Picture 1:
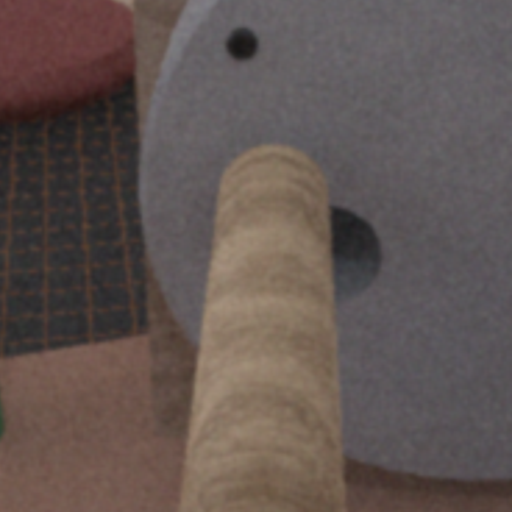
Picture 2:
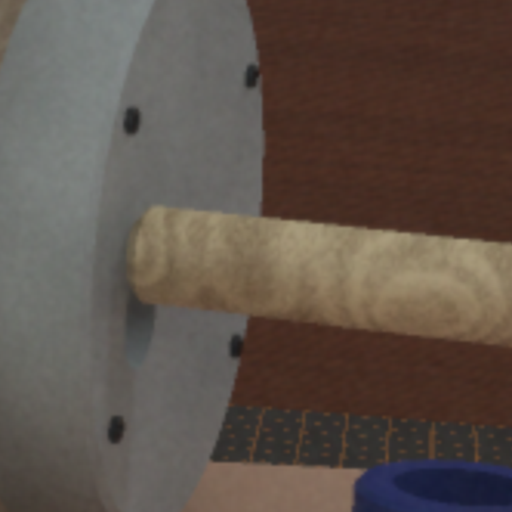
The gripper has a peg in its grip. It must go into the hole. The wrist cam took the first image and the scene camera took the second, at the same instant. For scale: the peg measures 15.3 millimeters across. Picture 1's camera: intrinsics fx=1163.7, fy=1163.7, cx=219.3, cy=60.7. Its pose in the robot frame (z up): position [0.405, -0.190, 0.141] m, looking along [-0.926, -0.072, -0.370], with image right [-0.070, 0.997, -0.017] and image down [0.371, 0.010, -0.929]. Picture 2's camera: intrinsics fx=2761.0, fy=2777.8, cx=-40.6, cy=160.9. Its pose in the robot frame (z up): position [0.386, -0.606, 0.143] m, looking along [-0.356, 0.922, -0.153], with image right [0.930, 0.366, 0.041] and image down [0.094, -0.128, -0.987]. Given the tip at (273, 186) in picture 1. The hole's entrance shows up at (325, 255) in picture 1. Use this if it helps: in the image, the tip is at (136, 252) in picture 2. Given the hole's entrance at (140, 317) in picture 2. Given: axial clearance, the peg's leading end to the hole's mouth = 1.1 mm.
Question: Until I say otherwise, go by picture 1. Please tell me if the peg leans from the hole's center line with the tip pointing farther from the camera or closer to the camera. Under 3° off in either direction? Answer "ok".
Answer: ok
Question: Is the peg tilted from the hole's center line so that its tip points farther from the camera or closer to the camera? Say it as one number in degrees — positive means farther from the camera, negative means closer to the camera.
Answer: 0
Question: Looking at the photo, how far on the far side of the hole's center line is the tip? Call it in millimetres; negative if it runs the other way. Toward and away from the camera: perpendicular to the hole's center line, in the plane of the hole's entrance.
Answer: -12
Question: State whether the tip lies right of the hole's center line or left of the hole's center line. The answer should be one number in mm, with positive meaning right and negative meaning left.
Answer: -8
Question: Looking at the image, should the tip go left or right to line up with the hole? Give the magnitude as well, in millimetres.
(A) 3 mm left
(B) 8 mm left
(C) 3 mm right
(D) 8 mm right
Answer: D
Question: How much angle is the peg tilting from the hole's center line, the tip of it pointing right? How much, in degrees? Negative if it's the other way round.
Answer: -1
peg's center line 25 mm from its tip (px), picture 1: (270, 283)
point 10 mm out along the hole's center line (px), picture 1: (326, 293)
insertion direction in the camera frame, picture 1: [0.07, -0.37, 0.93]
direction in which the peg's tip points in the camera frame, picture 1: [0.06, -0.37, 0.93]
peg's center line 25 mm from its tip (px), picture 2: (290, 270)
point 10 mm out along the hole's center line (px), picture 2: (199, 324)
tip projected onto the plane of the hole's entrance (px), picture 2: (129, 252)
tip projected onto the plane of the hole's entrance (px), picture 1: (274, 182)
